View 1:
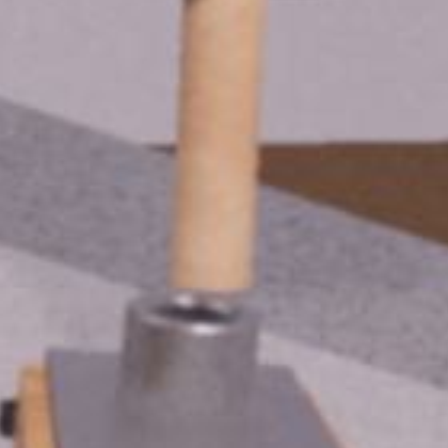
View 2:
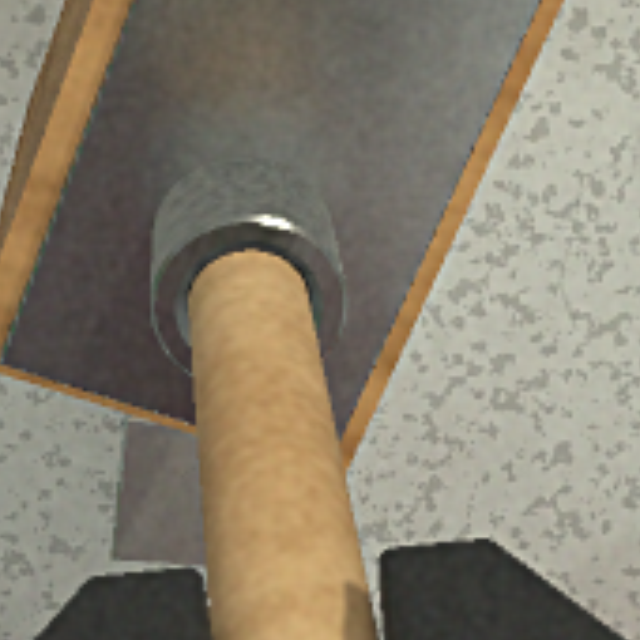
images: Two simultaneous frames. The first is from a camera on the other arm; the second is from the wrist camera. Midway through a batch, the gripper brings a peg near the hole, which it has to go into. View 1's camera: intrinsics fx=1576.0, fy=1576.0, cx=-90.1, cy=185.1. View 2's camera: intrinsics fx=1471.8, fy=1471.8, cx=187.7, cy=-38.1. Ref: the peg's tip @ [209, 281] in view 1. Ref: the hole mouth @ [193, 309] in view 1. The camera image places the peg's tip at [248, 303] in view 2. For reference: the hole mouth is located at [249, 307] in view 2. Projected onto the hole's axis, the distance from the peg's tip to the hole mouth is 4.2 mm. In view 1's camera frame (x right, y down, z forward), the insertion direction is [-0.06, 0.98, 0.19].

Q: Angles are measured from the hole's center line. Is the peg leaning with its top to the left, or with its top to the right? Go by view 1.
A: Top to the left
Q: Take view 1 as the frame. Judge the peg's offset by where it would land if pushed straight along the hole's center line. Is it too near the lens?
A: Yes
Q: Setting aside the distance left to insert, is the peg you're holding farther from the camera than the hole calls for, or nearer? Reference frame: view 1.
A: Nearer
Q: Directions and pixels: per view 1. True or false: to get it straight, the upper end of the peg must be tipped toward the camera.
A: True
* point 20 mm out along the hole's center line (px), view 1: [209, 147]
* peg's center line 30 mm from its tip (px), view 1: [222, 30]
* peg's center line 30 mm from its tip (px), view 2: [285, 578]
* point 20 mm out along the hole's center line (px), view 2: [262, 454]
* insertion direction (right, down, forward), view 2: [-0.01, -0.29, 0.96]
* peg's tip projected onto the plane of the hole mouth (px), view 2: [245, 277]
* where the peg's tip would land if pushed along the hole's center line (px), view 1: [206, 315]
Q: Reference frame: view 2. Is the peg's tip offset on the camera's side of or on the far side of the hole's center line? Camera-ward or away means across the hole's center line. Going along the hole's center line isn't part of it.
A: camera's side
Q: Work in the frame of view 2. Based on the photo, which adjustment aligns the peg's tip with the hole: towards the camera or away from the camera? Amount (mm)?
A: away, 3 mm
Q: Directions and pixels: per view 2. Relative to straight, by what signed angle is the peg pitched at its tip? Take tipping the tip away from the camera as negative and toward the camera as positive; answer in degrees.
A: +3°
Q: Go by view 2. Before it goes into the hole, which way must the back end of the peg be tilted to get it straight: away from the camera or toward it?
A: The back end must be tilted 3° toward the camera.
